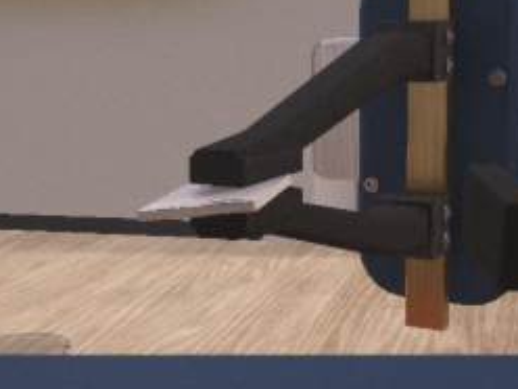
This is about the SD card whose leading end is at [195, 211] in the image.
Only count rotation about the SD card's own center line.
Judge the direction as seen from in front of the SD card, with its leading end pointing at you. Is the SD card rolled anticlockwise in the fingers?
yes
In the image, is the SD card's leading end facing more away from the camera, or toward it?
toward
